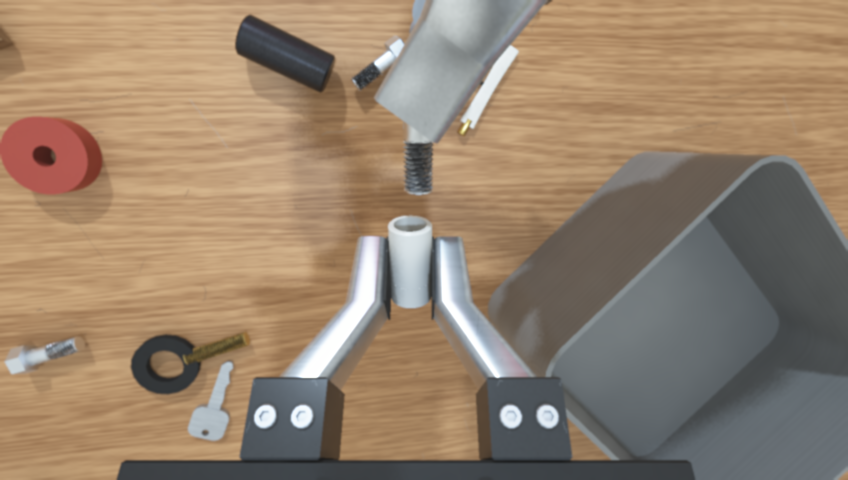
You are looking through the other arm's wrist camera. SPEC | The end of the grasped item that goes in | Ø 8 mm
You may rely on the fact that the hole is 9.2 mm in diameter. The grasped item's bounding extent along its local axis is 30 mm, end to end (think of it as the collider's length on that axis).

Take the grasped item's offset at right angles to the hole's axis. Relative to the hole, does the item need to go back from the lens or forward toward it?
Forward toward the lens, 2.7 mm.
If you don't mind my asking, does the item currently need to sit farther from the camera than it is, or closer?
closer
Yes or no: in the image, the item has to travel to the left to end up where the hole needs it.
Yes
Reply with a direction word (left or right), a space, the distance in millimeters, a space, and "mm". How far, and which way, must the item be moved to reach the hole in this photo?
left 2.4 mm
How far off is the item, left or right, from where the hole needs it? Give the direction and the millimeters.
2.4 mm right
